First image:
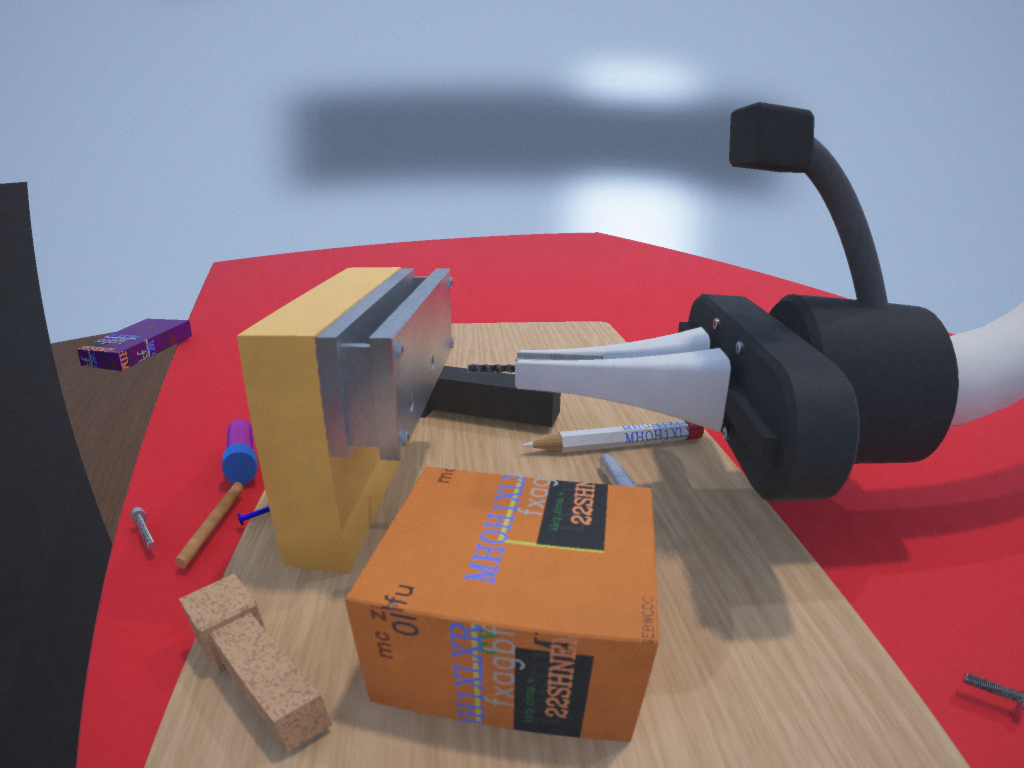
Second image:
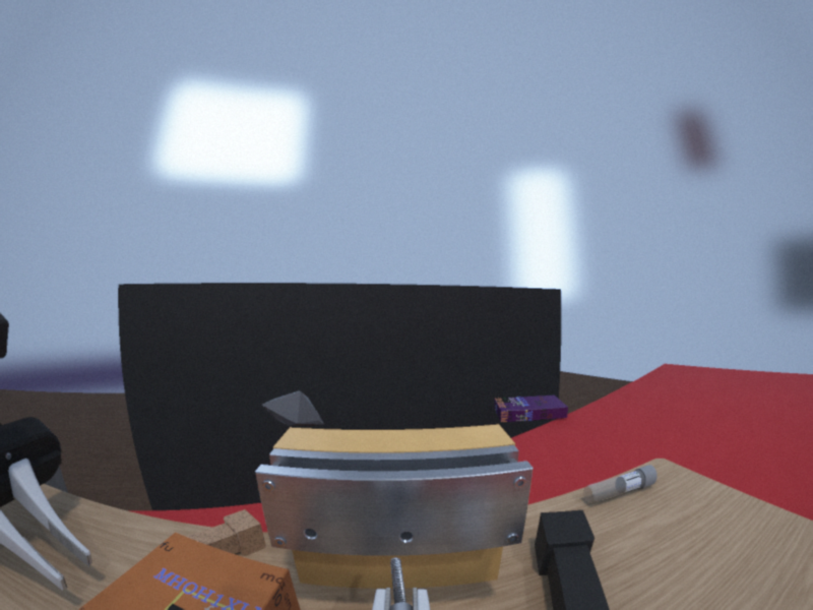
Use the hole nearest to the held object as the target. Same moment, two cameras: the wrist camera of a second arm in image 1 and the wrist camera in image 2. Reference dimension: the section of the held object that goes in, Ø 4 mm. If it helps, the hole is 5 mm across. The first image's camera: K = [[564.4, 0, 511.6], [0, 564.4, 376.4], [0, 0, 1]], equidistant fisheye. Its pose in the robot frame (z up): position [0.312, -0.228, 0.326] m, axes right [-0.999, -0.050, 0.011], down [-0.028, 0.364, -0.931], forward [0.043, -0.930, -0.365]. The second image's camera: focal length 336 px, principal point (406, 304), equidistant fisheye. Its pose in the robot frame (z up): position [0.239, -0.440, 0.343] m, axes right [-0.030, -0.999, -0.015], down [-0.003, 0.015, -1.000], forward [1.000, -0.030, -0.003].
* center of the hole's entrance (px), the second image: (406, 536)
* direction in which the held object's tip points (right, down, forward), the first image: [-1.00, -0.01, -0.02]
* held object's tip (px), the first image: (467, 368)
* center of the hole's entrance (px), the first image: (432, 362)

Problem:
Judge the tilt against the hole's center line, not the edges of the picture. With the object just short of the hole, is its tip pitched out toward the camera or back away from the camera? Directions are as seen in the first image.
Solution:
Out toward the camera

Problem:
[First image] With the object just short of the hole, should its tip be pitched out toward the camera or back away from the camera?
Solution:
Back away from the camera
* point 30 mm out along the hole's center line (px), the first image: (505, 364)

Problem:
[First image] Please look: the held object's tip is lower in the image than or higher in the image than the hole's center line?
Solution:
lower
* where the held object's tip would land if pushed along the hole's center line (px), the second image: (395, 537)
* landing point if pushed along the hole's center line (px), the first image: (430, 367)
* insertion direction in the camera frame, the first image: [-1.00, -0.03, 0.04]
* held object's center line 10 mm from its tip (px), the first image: (492, 368)

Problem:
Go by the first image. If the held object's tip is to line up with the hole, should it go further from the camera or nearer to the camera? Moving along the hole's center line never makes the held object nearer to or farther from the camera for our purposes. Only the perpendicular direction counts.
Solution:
further
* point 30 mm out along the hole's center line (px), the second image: (409, 587)
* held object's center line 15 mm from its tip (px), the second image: (398, 588)
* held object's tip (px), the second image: (395, 560)
